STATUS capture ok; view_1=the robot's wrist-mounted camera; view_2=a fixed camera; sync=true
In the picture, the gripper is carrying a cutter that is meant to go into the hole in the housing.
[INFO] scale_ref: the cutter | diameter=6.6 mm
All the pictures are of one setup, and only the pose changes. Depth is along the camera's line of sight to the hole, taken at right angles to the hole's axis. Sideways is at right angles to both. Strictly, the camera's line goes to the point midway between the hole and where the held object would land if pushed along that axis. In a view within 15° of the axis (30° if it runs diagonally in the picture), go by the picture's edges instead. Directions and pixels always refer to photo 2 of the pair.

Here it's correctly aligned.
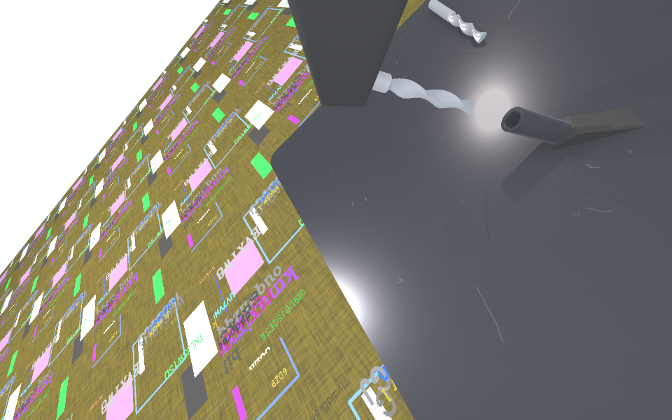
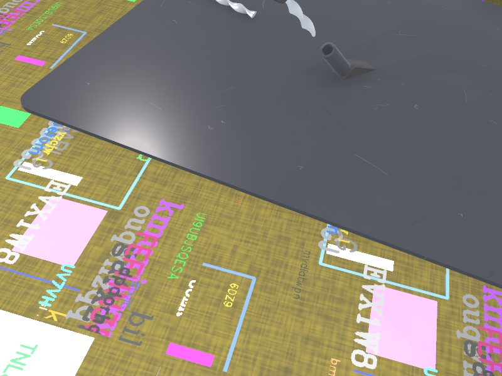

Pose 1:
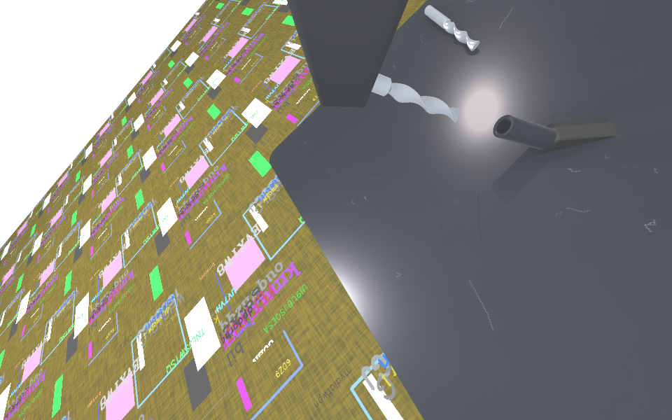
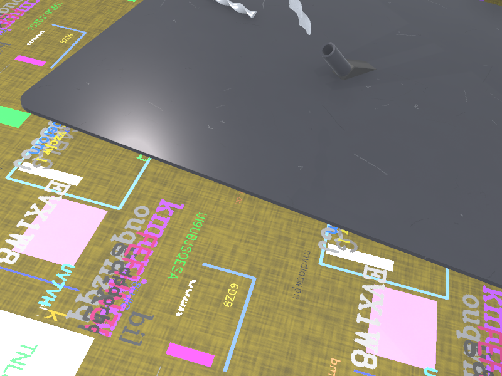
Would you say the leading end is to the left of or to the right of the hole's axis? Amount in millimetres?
Left, 1.4 mm
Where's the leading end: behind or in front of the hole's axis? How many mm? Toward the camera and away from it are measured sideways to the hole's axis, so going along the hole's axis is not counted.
In front, 0.2 mm
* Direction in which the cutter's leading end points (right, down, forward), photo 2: [0.38, 0.33, 0.86]

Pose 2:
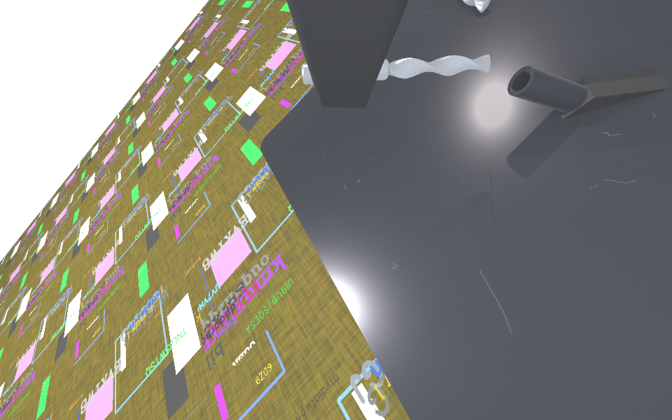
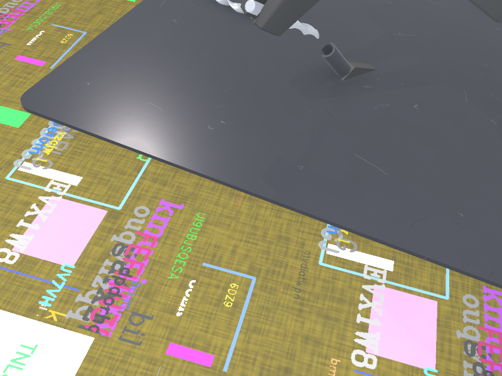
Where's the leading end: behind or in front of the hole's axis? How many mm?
Behind, 1.8 mm
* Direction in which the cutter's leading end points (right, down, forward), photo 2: [0.59, 0.00, 0.81]

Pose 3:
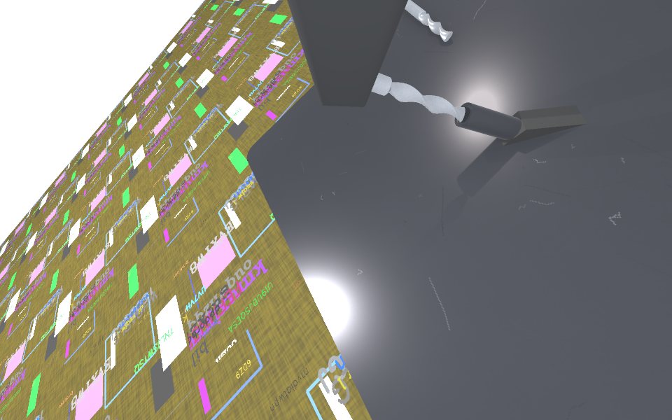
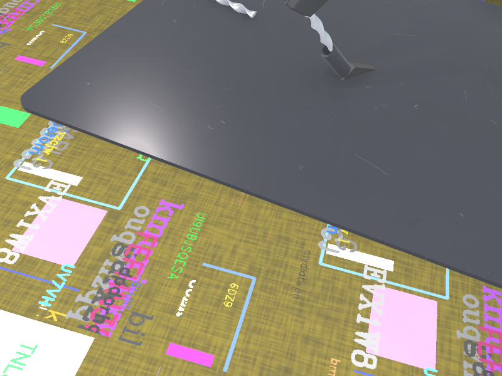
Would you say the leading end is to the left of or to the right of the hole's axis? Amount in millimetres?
Right, 2.3 mm
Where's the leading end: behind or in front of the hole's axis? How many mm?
In front, 2.4 mm
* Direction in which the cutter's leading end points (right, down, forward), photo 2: [0.43, 0.32, 0.85]

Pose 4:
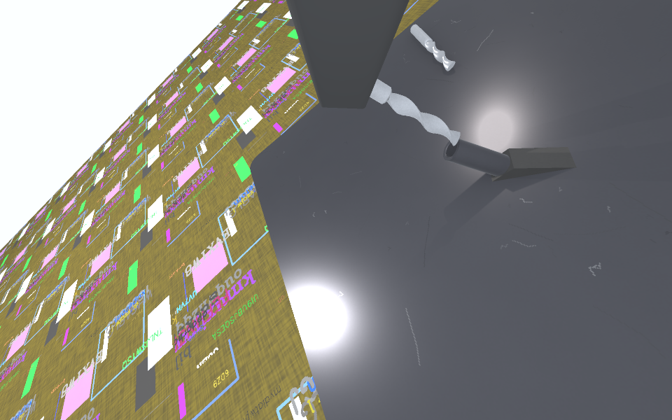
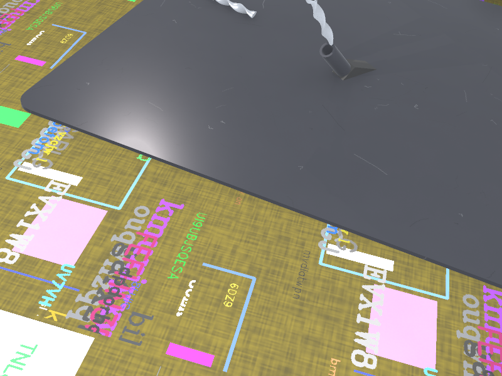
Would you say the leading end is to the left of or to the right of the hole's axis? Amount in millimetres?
Right, 4.8 mm
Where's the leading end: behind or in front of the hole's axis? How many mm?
Behind, 2.2 mm
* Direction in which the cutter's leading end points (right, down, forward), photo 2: [0.40, 0.43, 0.81]
